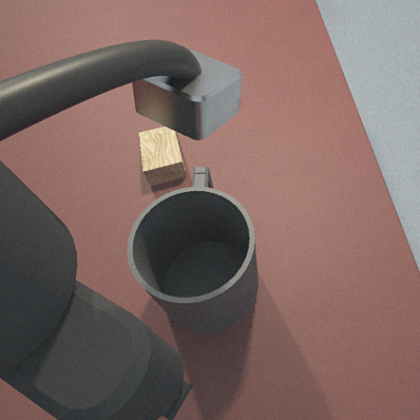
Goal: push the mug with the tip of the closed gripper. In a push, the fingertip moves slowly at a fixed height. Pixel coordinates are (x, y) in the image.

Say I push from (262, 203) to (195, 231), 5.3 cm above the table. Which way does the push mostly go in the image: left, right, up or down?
left

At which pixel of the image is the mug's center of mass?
(203, 261)

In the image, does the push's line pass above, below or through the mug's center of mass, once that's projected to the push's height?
Above it

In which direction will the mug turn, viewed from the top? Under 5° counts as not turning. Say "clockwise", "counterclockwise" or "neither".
counterclockwise
